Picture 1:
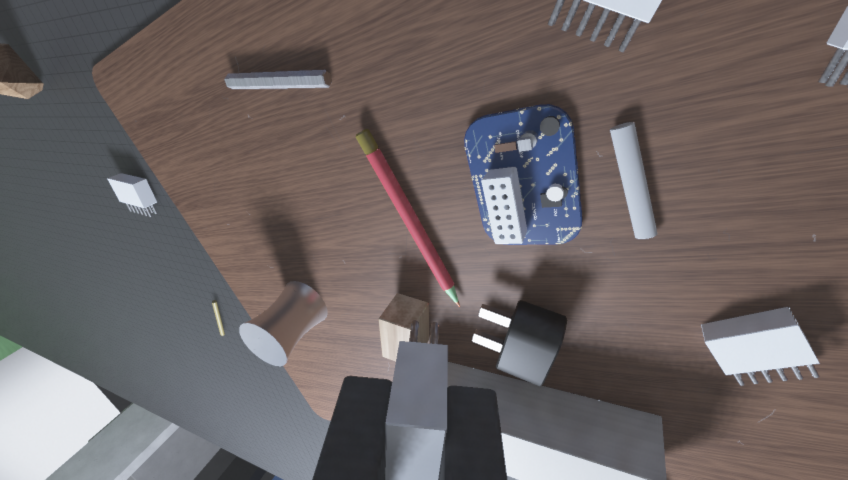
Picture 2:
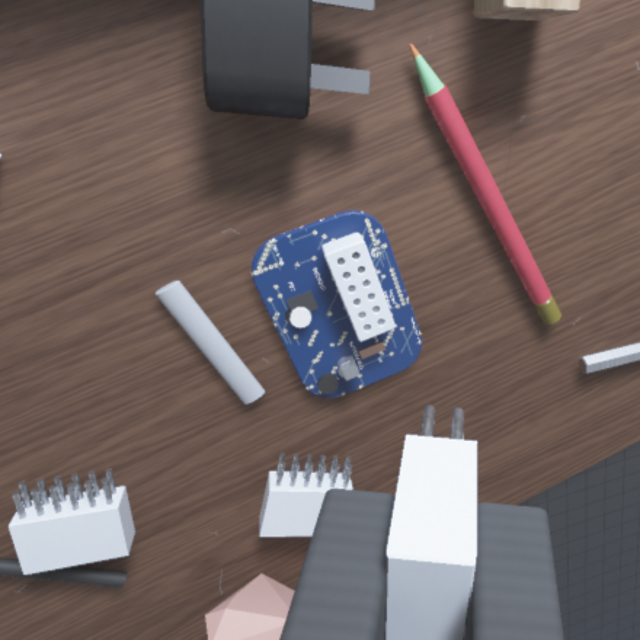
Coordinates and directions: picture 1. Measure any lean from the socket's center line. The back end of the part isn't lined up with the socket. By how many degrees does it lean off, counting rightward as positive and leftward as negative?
+17°
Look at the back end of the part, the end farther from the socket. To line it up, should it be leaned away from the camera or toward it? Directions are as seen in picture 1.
Away
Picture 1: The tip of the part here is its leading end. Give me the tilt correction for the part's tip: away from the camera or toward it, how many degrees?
Toward the camera, 13°
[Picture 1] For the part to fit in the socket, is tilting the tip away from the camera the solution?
No
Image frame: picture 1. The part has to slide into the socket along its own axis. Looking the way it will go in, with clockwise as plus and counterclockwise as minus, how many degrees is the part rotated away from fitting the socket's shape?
+19°
